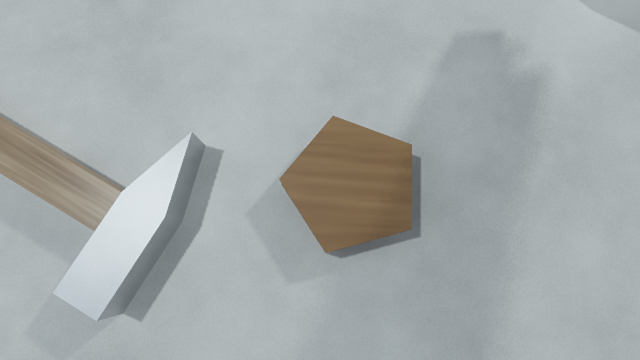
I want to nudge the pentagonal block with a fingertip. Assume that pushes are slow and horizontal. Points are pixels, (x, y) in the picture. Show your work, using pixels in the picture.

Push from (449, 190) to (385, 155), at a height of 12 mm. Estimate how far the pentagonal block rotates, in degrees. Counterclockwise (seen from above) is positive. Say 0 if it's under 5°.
Center of mass: (350, 186)
Looking along the push, its line passes 20 mm right of the center of mass.
Pushing on the right turns it counterclockwise.
Answer: 22
